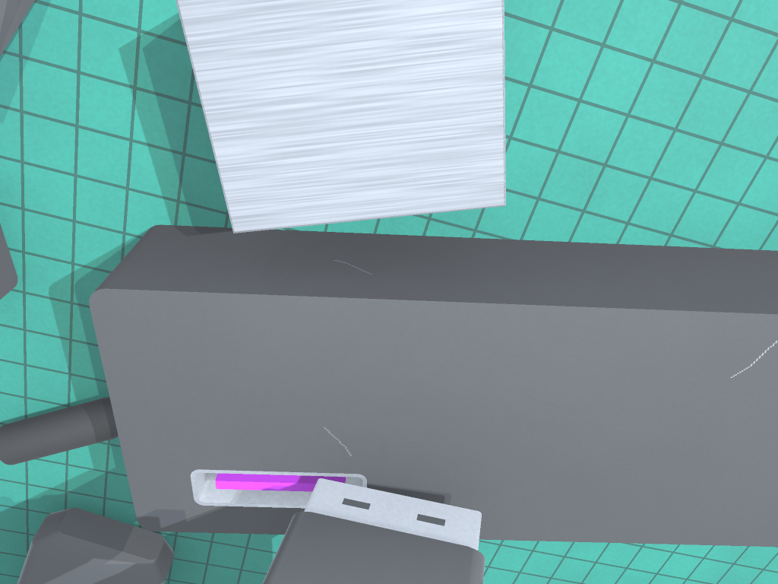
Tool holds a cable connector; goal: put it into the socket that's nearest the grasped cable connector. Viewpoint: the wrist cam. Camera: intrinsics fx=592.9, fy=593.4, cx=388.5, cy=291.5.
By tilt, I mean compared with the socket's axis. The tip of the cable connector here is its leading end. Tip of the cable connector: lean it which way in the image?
Left

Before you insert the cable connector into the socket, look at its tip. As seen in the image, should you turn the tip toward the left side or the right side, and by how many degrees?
The left side, 13 degrees

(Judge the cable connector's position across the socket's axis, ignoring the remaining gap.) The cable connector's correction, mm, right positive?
-23 mm
